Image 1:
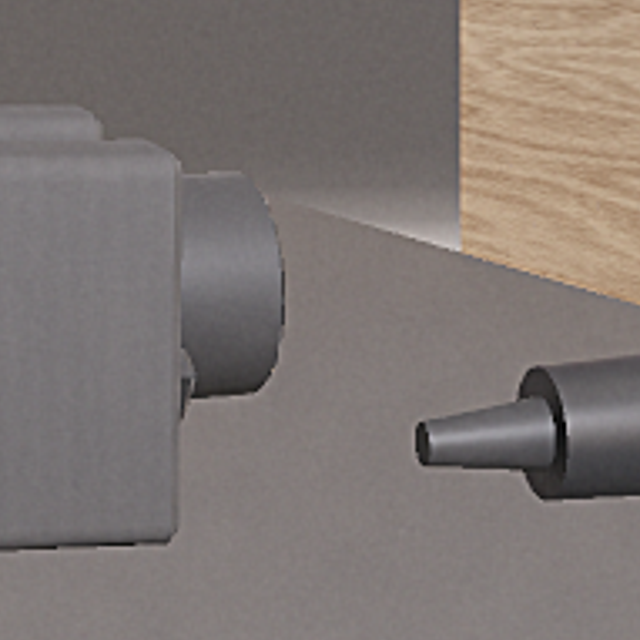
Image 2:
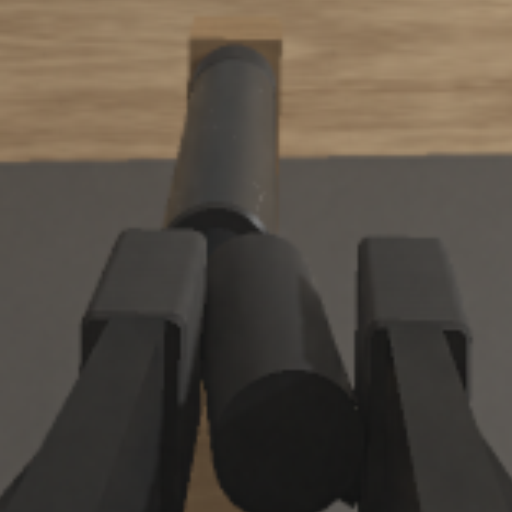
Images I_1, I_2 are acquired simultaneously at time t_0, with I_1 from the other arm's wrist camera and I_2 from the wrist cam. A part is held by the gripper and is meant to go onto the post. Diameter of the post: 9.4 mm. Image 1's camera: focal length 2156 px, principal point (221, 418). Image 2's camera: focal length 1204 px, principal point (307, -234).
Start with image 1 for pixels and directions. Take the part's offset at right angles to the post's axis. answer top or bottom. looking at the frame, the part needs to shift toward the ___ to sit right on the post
bottom

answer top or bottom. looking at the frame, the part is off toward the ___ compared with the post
top

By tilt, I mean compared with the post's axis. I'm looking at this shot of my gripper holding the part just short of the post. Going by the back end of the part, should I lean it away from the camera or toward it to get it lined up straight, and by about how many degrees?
Away from the camera, 7°

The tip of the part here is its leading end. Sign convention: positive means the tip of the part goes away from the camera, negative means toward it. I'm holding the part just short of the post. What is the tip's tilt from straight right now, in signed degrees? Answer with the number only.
7

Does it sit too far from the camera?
No.

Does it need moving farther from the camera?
Yes.
